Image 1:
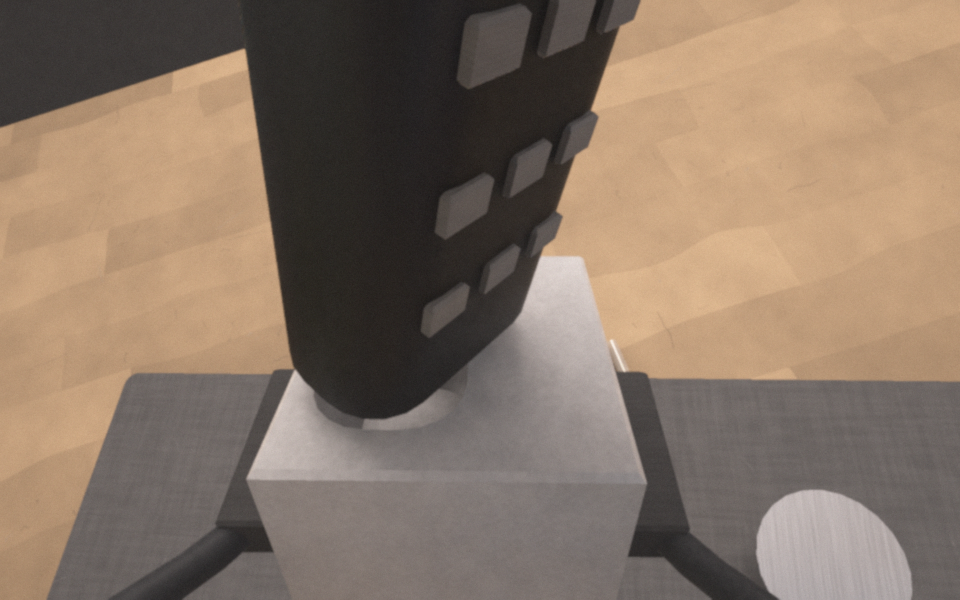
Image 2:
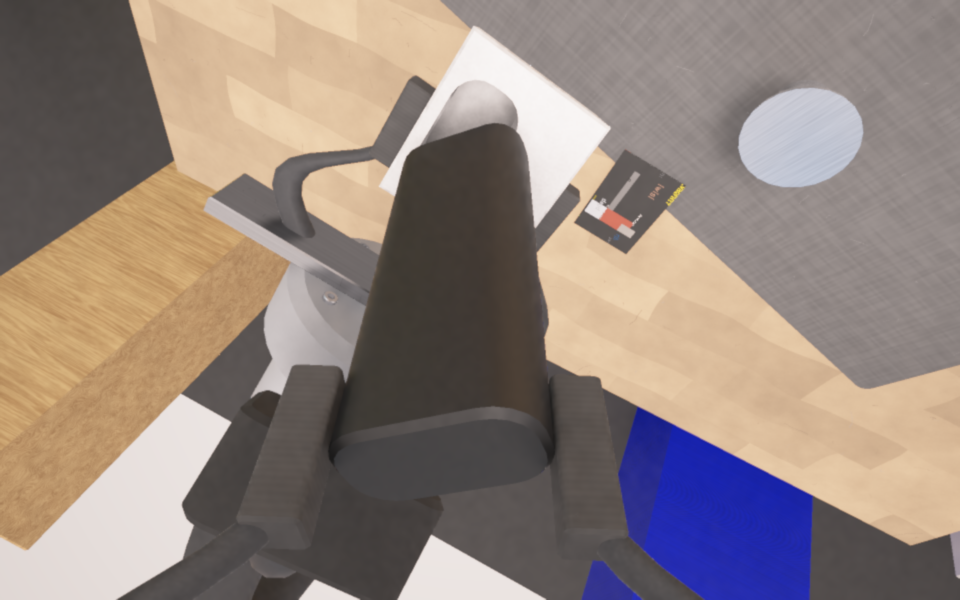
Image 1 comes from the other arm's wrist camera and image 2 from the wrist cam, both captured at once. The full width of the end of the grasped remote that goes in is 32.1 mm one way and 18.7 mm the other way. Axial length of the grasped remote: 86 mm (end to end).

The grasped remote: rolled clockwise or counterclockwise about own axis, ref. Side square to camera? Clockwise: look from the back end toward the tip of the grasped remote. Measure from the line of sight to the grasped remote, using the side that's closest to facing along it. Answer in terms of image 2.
Counterclockwise
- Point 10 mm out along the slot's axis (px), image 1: [393, 280]
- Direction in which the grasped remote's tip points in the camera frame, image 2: [0.02, -0.67, 0.74]
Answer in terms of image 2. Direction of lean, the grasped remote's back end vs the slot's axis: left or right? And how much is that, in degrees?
1° right
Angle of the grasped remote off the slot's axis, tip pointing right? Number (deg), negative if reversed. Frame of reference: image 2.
-1
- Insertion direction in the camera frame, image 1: [0.00, 0.83, 0.56]
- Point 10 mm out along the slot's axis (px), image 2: [461, 151]
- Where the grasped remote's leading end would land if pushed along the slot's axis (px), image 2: [467, 161]
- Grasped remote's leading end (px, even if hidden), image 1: [415, 321]
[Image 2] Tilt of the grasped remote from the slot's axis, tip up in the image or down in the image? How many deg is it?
16° up
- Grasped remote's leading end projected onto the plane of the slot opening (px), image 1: [418, 355]
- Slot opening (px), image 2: [464, 144]
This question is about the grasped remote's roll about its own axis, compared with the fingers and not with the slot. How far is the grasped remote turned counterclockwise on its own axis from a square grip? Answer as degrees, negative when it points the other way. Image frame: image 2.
21
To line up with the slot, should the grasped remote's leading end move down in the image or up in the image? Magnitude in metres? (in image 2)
0.0042 m up
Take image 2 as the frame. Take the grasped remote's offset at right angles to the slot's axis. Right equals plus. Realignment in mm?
-0.7 mm
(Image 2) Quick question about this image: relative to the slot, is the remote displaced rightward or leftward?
It's displaced rightward.
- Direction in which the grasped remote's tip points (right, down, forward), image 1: [-0.17, 0.66, 0.73]
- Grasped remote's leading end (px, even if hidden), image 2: [465, 165]
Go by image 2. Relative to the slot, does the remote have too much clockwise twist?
Yes.
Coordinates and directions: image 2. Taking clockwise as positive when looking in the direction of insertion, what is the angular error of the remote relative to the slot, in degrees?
38°
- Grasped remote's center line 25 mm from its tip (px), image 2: [460, 220]
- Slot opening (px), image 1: [400, 340]
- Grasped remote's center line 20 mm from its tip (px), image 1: [432, 197]
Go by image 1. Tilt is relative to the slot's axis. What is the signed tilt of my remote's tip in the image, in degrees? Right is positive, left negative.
-8°
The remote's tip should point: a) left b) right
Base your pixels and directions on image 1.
b
